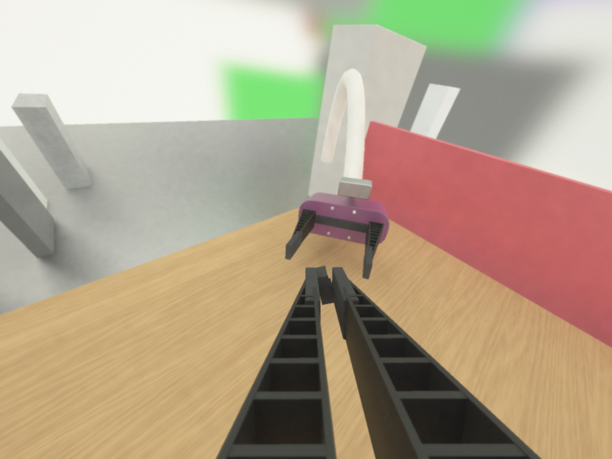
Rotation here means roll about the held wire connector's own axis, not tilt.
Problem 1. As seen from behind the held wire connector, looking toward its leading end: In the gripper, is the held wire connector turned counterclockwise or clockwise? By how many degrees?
Counterclockwise, 13°

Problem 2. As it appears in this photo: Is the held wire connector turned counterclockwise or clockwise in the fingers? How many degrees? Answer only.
Counterclockwise, 13°

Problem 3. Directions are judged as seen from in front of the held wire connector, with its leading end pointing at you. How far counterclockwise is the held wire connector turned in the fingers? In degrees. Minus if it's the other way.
-13

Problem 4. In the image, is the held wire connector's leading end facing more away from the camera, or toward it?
Away
